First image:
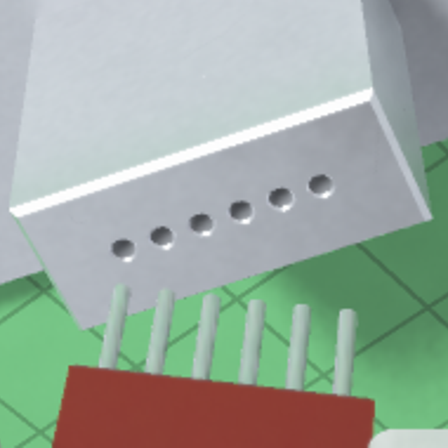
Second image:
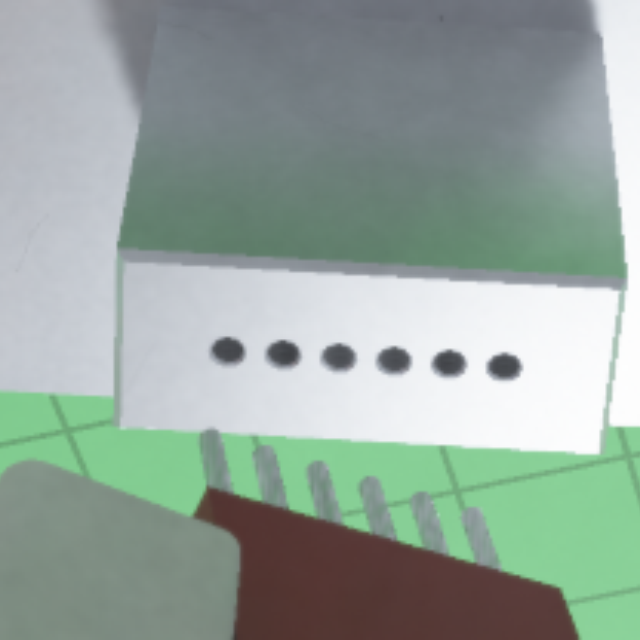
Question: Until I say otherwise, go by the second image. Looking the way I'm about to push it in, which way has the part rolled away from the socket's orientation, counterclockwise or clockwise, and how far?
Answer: Clockwise, 23°.
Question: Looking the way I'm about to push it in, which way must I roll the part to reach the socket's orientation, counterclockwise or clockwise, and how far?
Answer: Counterclockwise, 23°.
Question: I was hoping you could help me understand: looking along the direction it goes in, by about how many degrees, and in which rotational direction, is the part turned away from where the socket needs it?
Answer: 23° clockwise
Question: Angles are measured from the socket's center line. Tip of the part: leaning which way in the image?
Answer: Left
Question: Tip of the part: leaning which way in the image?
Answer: Left
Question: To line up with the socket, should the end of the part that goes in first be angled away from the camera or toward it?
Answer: toward
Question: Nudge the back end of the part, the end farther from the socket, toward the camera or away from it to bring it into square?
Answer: Away from it
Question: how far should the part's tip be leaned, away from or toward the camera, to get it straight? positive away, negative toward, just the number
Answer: -8°
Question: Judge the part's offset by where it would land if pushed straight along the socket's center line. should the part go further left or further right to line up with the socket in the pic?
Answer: further right
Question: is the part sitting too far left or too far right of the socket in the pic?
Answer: too far left
